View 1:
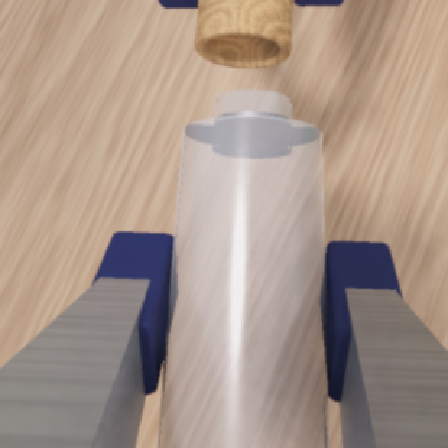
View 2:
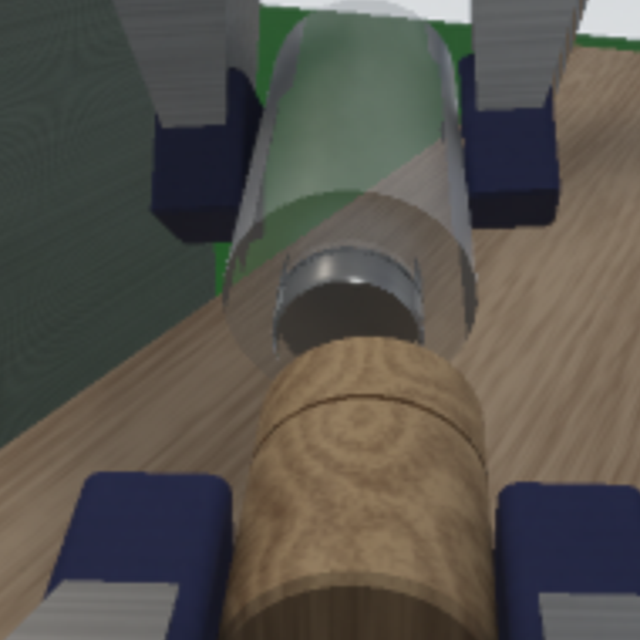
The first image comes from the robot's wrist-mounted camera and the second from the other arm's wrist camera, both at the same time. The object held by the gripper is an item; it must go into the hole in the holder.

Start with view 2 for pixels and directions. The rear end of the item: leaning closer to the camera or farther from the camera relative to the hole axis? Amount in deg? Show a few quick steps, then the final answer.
Tip at x=347, y=341
50 mm back along its center line: x=363, y=100
If it were straight, that would be at x=371, y=100
The difference has a component of 0.9 px farther from the camera
At about 6.92 px/mm, that's 0.9 / 6.92 = 0.1 mm
Its rear end leans asin(0.1 / 50) = 0° that way
Answer: 0°

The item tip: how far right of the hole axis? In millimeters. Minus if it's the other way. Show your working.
Tip at x=347, y=341, hole at x=372, y=425
Gap along the axis ≈ 9.9 mm
Pushed straight in, it lands at x=340, y=416
Its miss has a component of 32.6 px left
Scale that way ≈ 12.08 px/mm
Offset = 32.6 / 12.08 = 2.7 mm
Answer: -2.7

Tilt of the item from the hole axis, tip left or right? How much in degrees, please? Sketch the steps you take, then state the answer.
Tip at x=347, y=341
50 mm back along its center line: x=363, y=100
If it were straight, that would be at x=371, y=100
The difference has a component of 8.4 px left
At about 7.71 px/mm, that's 8.4 / 7.71 = 1.1 mm
Its rear end leans asin(1.1 / 50) = 1° that way, so its tip points right
Answer: 1° right
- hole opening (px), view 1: x=242, y=52
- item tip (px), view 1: x=253, y=100
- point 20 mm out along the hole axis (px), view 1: x=236, y=156
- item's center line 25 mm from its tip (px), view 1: x=249, y=248
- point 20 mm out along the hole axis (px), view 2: x=380, y=284
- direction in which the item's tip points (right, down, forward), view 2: [0.00, 0.41, -0.91]
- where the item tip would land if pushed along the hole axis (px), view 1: x=256, y=50

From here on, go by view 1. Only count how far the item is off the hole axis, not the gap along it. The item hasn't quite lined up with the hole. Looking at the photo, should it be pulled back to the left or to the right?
It should be pulled back to the left.

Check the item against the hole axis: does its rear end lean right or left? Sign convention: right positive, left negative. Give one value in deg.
1
